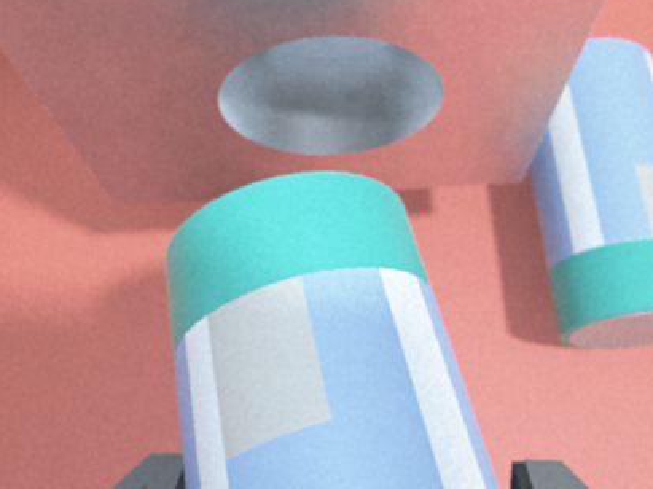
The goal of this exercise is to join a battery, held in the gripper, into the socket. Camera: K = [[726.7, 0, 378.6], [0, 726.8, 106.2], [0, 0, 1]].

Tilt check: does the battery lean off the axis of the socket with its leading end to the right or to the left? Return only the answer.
left
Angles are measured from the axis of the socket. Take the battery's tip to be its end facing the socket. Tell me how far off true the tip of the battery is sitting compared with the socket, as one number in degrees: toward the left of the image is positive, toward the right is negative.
10°
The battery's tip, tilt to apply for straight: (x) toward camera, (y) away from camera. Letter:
x
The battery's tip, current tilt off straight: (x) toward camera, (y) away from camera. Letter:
y
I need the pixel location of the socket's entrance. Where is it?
[332, 103]
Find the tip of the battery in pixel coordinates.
[289, 241]
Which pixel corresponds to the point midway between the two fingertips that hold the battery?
[356, 470]
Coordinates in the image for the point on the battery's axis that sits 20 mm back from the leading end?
[319, 384]
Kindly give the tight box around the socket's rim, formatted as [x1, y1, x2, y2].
[218, 36, 444, 154]
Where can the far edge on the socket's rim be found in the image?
[331, 154]
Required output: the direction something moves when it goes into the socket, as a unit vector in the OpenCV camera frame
[-0.07, -0.86, 0.51]
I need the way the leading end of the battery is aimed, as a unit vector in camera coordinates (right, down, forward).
[-0.26, -0.75, 0.61]
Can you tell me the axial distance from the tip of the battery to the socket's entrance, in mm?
21.9
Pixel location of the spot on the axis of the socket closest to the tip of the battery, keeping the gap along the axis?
[339, 238]
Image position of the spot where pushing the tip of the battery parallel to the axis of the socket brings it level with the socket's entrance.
[287, 106]
